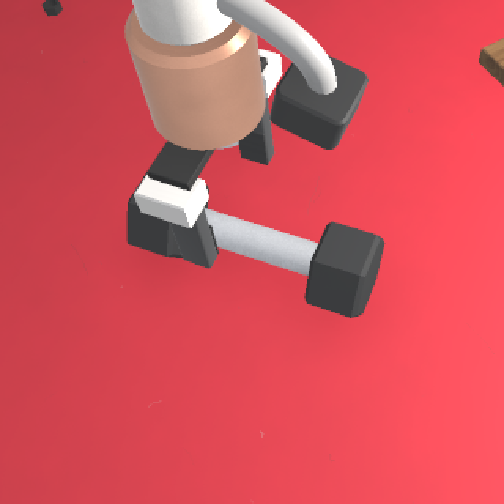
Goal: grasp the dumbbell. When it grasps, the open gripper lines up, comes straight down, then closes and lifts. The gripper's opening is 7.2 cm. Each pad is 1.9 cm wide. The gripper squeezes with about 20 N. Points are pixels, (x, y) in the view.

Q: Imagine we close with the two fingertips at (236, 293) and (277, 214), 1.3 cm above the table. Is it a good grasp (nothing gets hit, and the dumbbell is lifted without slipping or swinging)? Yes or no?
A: Yes
